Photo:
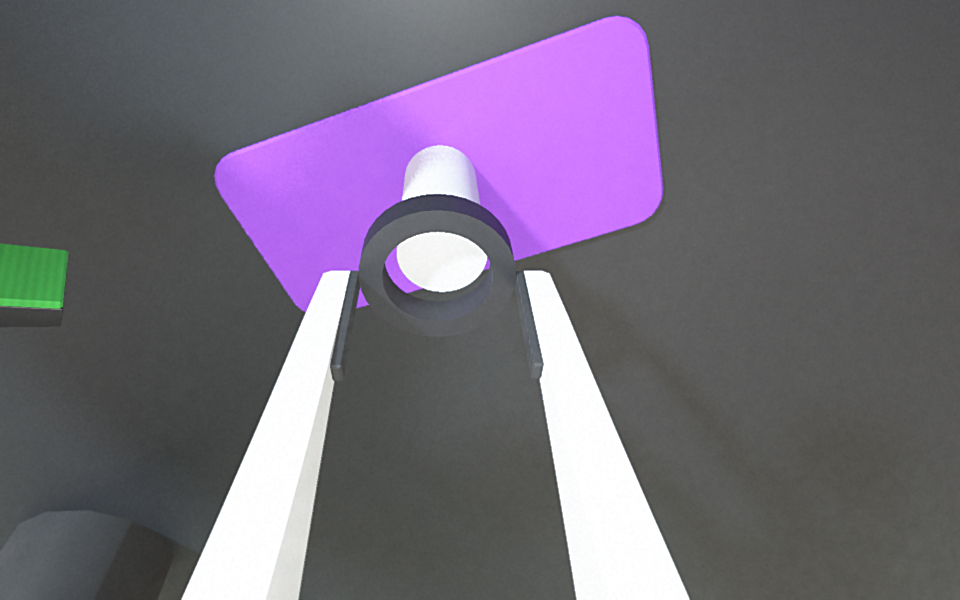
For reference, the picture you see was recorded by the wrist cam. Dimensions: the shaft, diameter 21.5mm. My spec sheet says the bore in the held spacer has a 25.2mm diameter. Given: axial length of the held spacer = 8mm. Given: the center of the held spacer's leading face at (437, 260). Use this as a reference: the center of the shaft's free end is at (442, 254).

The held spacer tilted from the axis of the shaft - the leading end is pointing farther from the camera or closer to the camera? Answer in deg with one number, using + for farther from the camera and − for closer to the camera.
-2.5
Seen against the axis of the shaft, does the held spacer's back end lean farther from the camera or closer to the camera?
farther
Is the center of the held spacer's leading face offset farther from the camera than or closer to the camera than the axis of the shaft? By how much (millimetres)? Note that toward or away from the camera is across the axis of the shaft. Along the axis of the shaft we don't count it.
farther, 1 mm
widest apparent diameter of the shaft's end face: 90 px
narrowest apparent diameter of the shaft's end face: 76 px
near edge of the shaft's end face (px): (441, 214)
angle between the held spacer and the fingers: 0.0°
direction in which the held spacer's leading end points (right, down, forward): [-0.05, -0.64, 0.76]
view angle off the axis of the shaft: 32.0°
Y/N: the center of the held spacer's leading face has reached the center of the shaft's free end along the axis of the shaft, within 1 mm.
yes
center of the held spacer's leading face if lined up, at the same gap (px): (442, 256)
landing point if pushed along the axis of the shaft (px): (437, 258)
